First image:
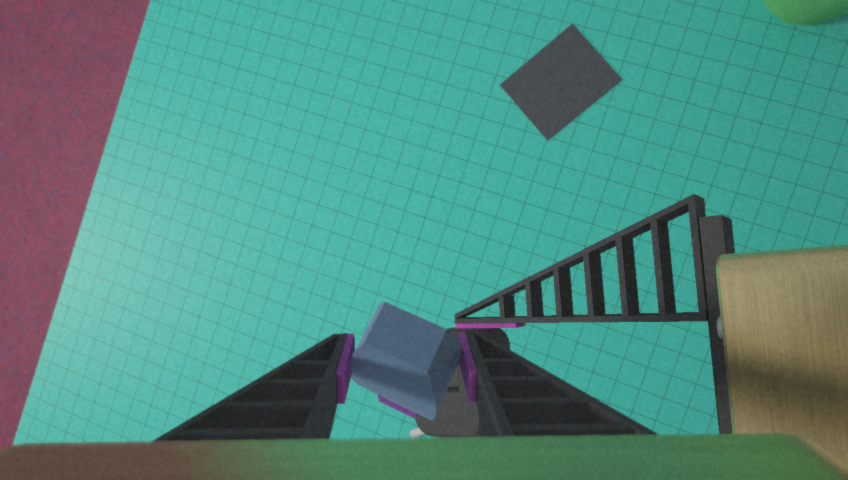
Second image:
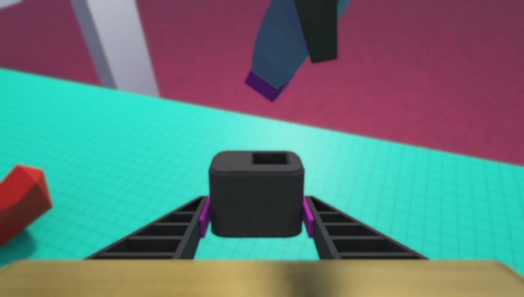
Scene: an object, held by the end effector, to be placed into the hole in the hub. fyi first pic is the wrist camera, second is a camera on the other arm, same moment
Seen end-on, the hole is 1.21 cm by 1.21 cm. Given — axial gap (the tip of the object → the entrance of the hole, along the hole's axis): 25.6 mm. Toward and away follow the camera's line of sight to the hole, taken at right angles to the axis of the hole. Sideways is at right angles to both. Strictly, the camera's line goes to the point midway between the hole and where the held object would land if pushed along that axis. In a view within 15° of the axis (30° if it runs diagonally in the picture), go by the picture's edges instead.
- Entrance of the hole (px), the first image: (439, 369)
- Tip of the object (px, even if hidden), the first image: (406, 392)
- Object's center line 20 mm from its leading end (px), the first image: (406, 372)
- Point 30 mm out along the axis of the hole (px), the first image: (381, 386)
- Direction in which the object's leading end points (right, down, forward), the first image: [-0.01, 0.46, 0.89]
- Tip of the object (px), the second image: (265, 85)
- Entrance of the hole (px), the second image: (270, 158)
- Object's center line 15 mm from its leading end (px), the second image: (286, 47)
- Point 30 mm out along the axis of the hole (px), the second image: (271, 69)
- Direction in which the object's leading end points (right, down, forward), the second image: [-0.38, 0.58, 0.72]
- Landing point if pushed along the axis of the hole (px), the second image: (265, 162)
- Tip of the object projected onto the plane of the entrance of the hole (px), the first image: (453, 376)

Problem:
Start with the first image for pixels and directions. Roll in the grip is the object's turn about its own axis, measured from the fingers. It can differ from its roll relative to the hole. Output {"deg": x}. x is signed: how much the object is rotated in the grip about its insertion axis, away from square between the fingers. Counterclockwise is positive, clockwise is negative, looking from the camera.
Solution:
{"deg": -26}

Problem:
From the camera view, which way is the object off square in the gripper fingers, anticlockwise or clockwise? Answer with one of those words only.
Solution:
clockwise

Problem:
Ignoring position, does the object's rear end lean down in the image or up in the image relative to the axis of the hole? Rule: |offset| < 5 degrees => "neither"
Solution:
Up

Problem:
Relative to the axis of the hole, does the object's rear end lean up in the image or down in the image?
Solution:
Up

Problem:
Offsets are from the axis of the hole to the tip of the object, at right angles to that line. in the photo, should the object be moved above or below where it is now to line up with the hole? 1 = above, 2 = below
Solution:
1

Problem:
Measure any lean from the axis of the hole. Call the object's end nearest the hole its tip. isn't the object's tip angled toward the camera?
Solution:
no

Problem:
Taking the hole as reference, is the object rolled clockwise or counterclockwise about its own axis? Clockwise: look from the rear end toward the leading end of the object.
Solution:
Clockwise

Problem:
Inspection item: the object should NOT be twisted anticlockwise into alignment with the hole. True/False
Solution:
False

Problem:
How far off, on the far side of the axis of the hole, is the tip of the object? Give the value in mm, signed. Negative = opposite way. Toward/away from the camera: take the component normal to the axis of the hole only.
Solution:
-4.0

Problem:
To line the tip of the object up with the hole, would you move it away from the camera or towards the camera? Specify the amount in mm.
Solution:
Away, 4.0 mm
